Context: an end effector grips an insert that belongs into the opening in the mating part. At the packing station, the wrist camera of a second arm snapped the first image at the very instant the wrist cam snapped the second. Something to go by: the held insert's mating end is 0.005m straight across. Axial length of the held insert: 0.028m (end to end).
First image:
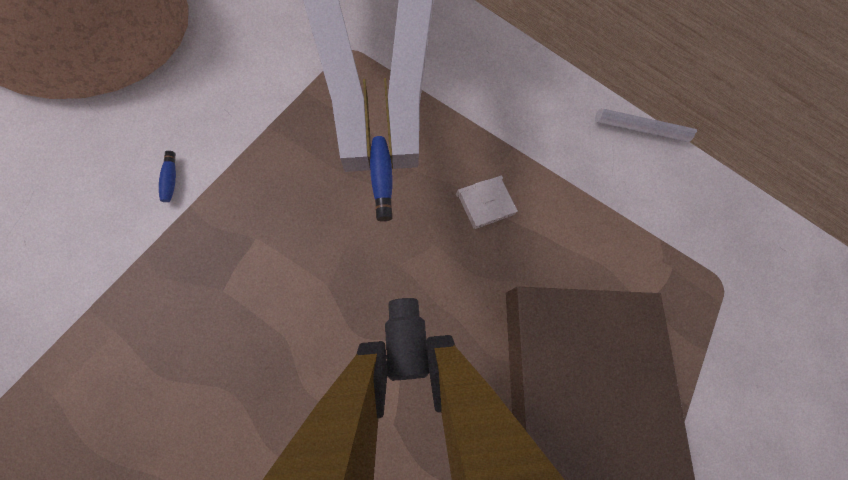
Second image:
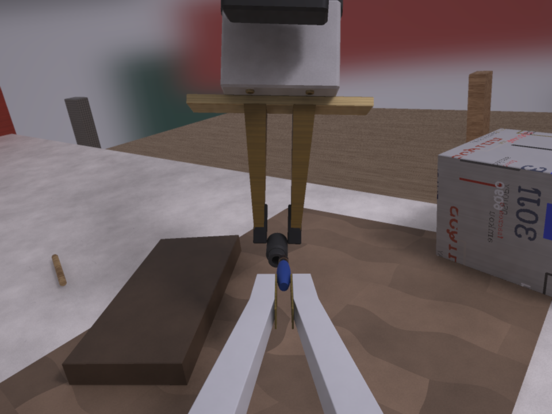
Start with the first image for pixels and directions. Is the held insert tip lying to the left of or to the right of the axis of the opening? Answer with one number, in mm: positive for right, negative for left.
-4.2

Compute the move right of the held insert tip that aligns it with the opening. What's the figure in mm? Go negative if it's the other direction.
4.2

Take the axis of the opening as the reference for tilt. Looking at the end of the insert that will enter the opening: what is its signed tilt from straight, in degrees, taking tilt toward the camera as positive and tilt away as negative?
-3°

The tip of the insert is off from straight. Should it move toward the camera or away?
toward

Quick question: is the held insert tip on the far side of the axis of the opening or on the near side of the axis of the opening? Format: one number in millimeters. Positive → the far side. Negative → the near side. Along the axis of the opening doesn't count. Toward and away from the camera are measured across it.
-14.0
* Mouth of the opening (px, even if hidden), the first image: (403, 300)
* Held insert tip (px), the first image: (384, 219)
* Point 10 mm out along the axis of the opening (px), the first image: (401, 270)
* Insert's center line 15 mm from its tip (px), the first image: (381, 174)
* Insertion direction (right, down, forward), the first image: [0.09, 0.94, -0.32]
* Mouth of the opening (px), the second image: (276, 260)
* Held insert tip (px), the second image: (283, 259)
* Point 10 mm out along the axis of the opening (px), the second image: (276, 269)
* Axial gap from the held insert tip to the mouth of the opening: 23.1 mm
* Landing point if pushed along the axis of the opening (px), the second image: (283, 238)
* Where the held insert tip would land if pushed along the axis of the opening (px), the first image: (389, 293)
